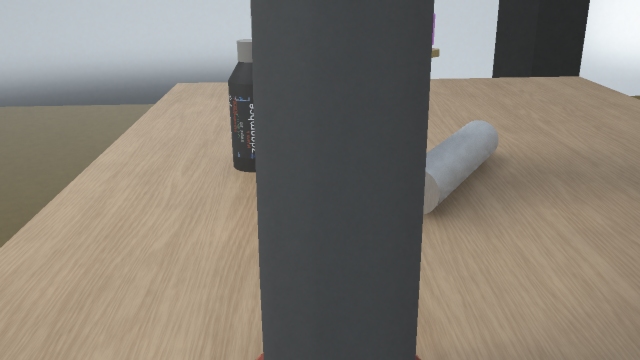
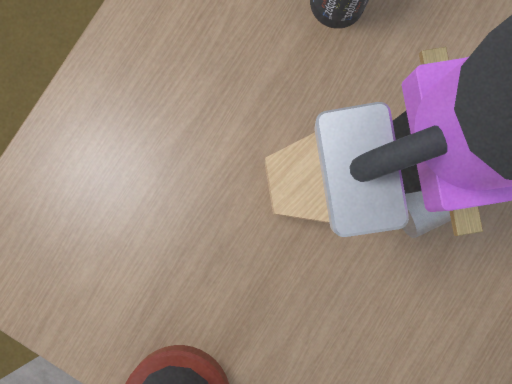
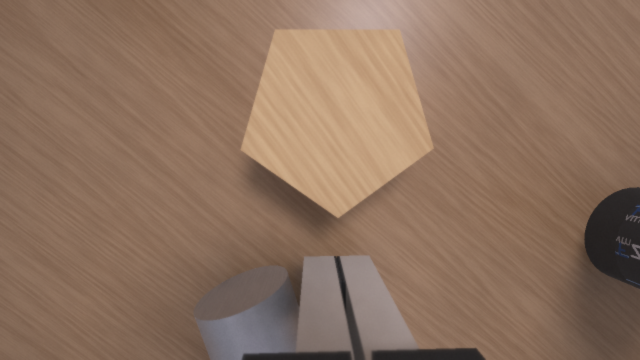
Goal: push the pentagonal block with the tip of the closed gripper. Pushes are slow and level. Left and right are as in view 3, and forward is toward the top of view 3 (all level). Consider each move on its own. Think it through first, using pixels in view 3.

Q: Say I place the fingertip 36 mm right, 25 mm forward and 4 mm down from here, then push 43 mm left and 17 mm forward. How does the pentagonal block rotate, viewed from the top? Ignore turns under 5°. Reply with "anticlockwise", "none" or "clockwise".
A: Center of mass: [334, 121]
Path: [414, 223] to [320, 186]
Looking along the push, its line passes 29 mm left of the center of mass.
Pushing on the left turns it clockwise.
Answer: clockwise

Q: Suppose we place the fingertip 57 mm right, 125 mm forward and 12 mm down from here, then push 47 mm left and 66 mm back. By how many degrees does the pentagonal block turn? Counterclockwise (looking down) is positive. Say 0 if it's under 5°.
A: Center of mass: [334, 121]
Path: [461, 2] to [356, 148]
Looking along the push, its line passes 16 mm left of the center of mass.
Pushing on the left turns it clockwise.
Answer: -18

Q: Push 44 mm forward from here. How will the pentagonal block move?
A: Center of mass: [334, 121]
Path: [336, 280] to [336, 184]
The line of the push goes through the center of mass.
That leaves almost no lever to turn it.
Answer: It slides along with almost no turn.
